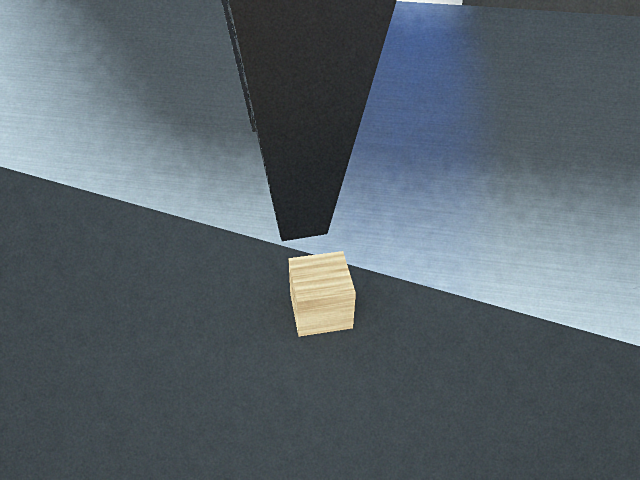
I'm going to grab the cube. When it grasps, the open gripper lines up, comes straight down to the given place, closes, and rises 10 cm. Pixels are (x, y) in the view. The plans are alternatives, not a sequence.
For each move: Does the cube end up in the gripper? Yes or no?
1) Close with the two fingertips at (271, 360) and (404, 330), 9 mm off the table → No
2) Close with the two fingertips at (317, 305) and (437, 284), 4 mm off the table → No
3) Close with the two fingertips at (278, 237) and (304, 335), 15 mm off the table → Yes
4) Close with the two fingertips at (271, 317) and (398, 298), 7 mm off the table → Yes
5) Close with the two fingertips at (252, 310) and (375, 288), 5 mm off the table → Yes
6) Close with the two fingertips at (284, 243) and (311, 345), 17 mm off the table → Yes
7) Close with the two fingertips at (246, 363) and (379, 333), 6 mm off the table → No
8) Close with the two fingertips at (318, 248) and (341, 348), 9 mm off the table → Yes
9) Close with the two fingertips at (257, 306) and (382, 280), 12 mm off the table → Yes
